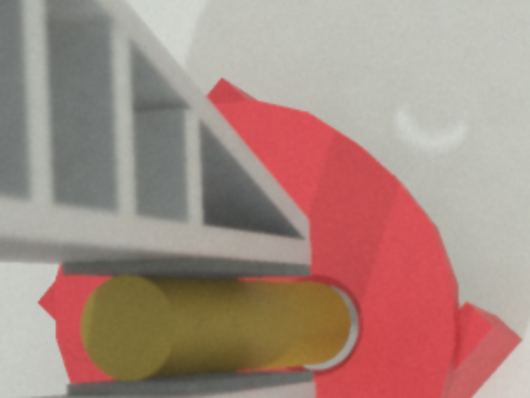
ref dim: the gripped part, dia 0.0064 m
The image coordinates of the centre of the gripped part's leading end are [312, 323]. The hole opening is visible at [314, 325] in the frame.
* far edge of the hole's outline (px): [276, 313]
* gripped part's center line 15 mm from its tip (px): [227, 325]
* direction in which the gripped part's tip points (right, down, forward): [0.29, -0.07, 0.95]
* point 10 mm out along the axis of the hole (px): [265, 309]
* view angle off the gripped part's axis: 23 deg
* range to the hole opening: 12.5 cm
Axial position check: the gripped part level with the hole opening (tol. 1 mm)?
yes
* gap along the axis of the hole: 0.6 mm
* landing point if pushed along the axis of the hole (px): [315, 324]
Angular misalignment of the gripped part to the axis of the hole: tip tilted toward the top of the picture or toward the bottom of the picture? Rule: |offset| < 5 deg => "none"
up
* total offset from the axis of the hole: 0.1 mm
